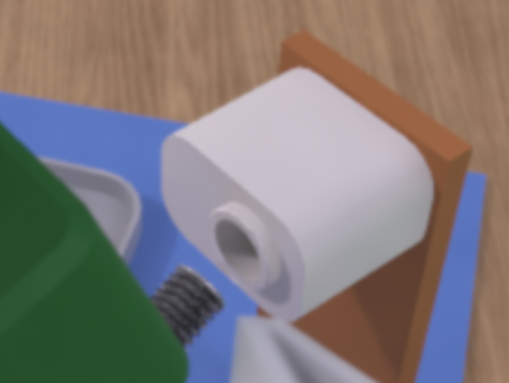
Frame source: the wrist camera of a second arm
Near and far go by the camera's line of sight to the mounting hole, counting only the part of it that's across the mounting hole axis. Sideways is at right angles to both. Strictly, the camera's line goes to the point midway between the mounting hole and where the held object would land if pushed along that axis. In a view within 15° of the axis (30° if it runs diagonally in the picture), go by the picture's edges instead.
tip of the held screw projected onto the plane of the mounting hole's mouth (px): [235, 265]
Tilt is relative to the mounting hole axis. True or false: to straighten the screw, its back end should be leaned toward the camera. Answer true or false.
true
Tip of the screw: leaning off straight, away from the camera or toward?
Toward
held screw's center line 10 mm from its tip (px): [176, 314]
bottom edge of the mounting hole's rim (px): [256, 279]
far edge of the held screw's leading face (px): [194, 288]
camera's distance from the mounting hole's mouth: 31.6 cm
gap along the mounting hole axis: 10.9 mm
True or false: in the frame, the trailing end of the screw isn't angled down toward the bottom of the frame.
False
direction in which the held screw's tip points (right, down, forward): [0.68, -0.70, 0.22]
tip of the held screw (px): [202, 285]
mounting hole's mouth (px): [237, 250]
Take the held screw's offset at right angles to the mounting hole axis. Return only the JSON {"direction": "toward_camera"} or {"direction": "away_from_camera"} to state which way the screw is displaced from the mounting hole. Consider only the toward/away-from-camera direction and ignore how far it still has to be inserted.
{"direction": "away_from_camera"}
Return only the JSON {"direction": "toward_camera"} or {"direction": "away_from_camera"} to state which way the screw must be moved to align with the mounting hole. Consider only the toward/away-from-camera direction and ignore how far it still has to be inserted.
{"direction": "toward_camera"}
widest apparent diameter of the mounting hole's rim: 69 px
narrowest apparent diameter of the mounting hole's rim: 32 px
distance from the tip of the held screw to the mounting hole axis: 5.8 mm
